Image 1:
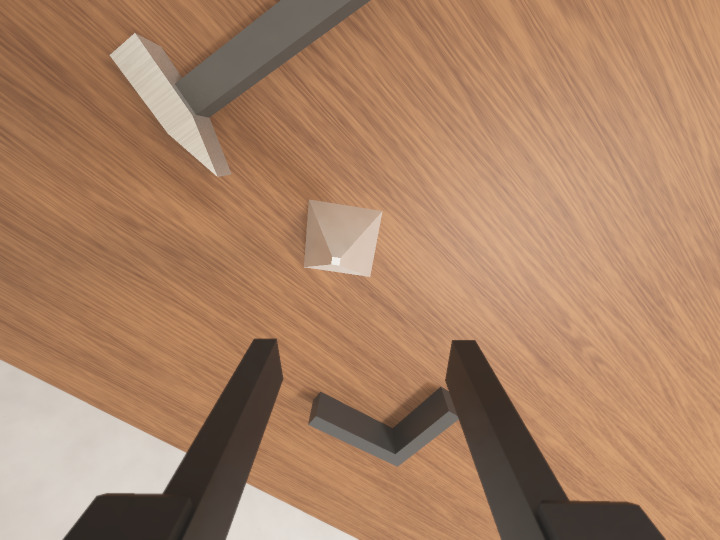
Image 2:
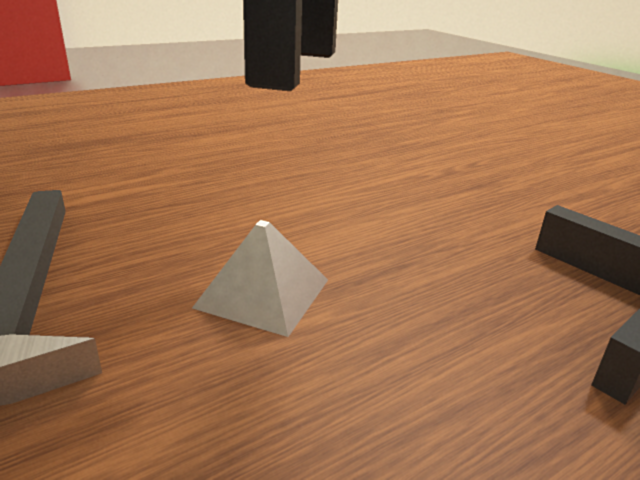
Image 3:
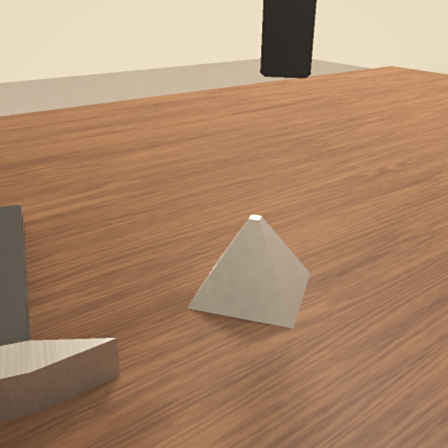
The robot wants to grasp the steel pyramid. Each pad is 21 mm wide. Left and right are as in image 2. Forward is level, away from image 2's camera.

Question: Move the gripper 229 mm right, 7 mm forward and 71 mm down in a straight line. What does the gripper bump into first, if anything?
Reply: Nothing
